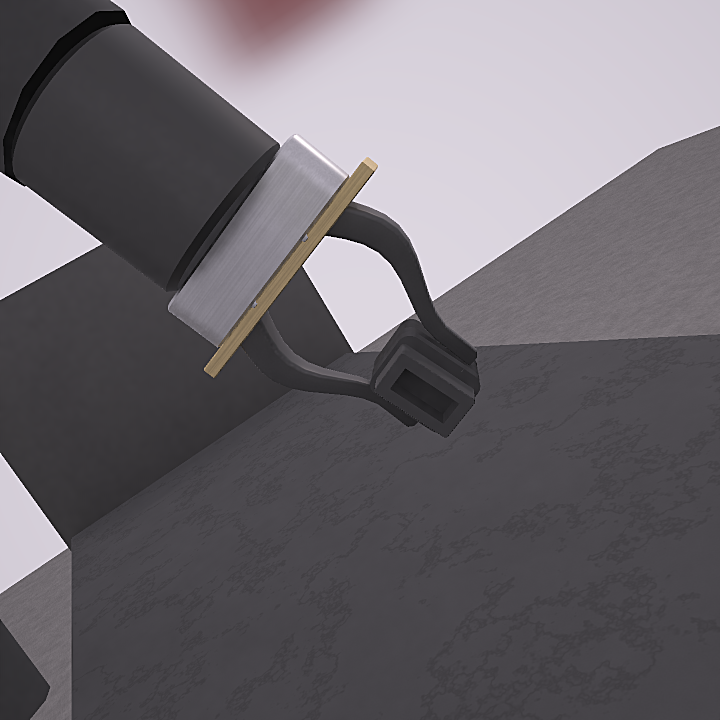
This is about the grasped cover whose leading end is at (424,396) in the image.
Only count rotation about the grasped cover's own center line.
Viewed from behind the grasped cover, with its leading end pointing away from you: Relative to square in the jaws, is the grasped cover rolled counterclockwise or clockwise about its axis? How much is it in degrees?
5° clockwise
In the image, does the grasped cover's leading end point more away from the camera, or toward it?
toward
